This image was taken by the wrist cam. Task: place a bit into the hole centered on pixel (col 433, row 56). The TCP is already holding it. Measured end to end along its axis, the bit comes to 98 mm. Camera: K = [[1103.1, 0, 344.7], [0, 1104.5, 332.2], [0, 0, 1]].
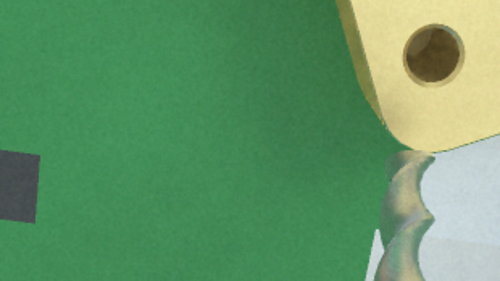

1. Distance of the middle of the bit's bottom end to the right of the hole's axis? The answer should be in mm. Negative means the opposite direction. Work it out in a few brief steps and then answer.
Leading end at [409, 160], hole at [433, 56]
Gap along the axis ≈ 10.5 mm
Pushed straight in, it lands at [399, 143]
Its miss has a component of 32.6 px left
Scale that way ≈ 5.66 px/mm
Offset = 32.6 / 5.66 = 5.8 mm
Answer: -5.8
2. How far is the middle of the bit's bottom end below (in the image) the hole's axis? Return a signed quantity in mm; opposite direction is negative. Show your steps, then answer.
Leading end at [409, 160], hole at [433, 56]
Gap along the axis ≈ 10.5 mm
Pushed straight in, it lands at [399, 143]
Its miss has a component of 86.6 px toward the bottom of the picture
Scale that way ≈ 5.73 px/mm
Offset = 86.6 / 5.73 = 15.1 mm
Answer: 15.1
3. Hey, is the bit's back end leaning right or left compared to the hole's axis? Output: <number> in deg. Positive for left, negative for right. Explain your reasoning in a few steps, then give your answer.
Leading end at [409, 160]
30 mm back along its center line: [405, 249]
If it were straight, that would be at [448, 219]
The difference has a component of 40.6 px left
At about 6.81 px/mm, that's 40.6 / 6.81 = 6.0 mm
Its back end leans asin(6.0 / 30) = 12° that way, so its leading end points right
Answer: 12
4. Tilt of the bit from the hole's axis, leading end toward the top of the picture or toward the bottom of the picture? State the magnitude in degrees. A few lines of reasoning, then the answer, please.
Leading end at [409, 160]
30 mm back along its center line: [405, 249]
If it were straight, that would be at [448, 219]
The difference has a component of 30.6 px toward the bottom of the picture
At about 6.55 px/mm, that's 30.6 / 6.55 = 4.7 mm
Its back end leans asin(4.7 / 30) = 9° that way, so its leading end points toward the top of the picture
Answer: 9° up
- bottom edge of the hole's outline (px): [433, 83]
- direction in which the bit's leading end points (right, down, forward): [0.07, -0.56, 0.83]
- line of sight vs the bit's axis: 25°
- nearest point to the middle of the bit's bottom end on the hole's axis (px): [447, 68]
